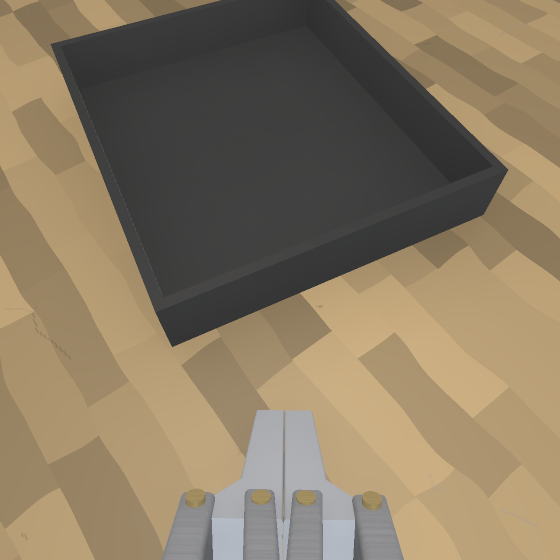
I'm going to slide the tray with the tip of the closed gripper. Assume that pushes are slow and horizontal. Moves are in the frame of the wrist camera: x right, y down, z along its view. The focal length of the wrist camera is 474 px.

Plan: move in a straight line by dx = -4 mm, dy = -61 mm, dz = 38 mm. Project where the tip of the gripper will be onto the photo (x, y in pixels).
(274, 246)

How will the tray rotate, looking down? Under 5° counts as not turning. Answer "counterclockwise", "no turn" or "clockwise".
no turn
